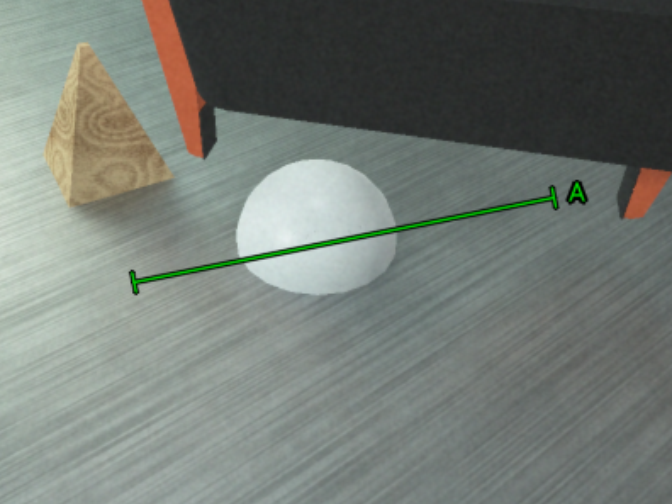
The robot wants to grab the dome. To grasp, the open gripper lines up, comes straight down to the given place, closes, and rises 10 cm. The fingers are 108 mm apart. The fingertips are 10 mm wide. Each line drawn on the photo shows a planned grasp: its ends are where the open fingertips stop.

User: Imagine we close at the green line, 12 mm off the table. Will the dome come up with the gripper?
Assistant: No
